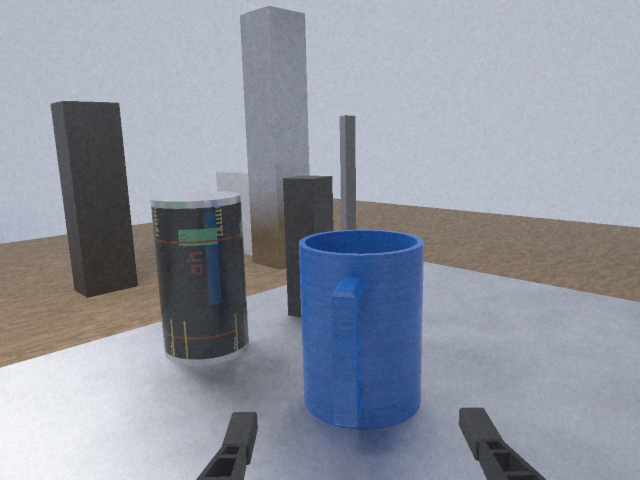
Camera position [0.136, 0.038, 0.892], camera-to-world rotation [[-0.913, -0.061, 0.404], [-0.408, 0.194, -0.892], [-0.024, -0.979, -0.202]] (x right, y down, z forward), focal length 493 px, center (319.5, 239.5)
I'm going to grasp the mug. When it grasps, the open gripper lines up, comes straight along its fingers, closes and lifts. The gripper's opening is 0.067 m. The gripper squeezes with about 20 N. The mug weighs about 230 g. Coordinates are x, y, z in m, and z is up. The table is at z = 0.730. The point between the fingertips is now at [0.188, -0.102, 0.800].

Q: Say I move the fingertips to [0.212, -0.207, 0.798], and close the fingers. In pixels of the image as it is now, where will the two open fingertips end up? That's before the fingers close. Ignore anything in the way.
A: [318, 315] and [441, 313]

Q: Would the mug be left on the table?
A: No

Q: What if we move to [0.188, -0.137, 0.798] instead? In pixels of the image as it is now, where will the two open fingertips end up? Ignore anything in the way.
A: [302, 381] and [471, 378]

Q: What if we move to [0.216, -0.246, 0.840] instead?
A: [337, 226] and [449, 224]
